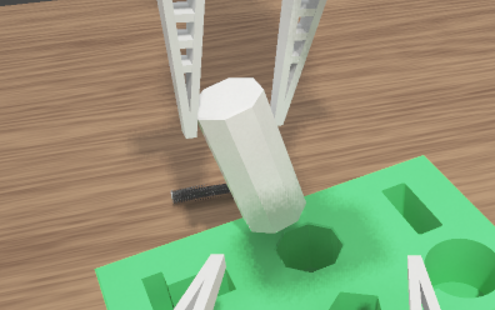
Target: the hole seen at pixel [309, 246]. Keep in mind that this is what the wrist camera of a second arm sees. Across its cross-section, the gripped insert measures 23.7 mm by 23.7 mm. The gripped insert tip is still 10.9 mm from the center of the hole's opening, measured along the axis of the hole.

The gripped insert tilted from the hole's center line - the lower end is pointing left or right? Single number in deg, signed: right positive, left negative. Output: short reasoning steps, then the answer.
Lower end at (275, 211)
50 mm back along its center line: (230, 108)
If it were straight, that would be at (262, 104)
The difference has a component of 32.4 px left
At about 2.98 px/mm, that's 32.4 / 2.98 = 10.9 mm
Its upper end leans asin(10.9 / 50) = 13° that way, so its lower end points right
Answer: 13
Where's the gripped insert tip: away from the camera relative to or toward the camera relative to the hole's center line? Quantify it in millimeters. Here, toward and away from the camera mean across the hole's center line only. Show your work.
Lower end at (275, 211), hole at (309, 246)
Gap along the axis ≈ 10.9 mm
Pushed straight in, it lands at (277, 231)
Its miss has a component of 18.2 px away from the camera
Scale that way ≈ 1.78 px/mm
Offset = 18.2 / 1.78 = 10.2 mm
Answer: 10.2 mm away
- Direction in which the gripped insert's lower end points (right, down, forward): [0.20, 0.73, 0.66]
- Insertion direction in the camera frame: [-0.02, 0.75, 0.66]
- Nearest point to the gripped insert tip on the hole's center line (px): (308, 226)
